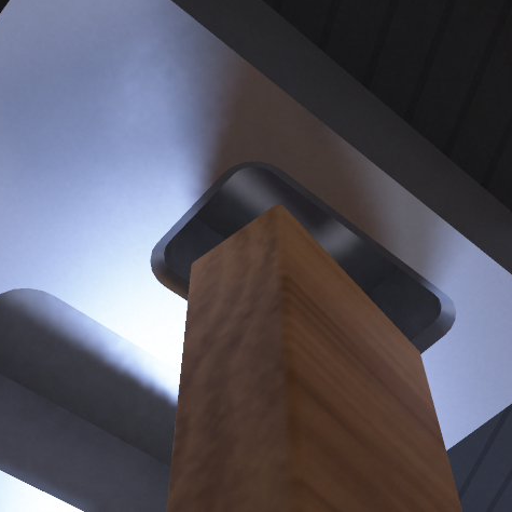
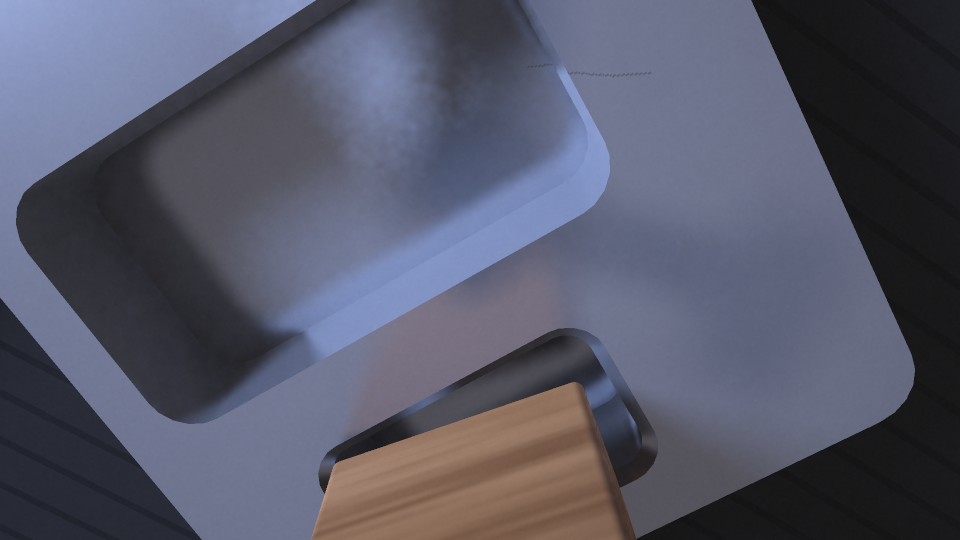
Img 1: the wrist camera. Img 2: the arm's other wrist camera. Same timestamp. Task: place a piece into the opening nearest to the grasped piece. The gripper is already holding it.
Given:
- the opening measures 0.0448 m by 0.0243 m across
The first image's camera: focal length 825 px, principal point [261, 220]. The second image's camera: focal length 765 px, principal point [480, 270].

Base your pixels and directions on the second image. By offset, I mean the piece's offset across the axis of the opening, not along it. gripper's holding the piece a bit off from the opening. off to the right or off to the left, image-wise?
to the left
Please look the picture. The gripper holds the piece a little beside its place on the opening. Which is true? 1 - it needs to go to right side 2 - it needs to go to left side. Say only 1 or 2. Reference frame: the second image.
1
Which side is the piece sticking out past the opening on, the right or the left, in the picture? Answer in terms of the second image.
left
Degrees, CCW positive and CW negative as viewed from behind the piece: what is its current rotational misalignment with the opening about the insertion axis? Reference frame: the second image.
-10°
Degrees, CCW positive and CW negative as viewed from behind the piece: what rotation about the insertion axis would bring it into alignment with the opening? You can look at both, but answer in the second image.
10°
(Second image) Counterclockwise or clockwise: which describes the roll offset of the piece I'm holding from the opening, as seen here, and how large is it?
Clockwise, 10°.
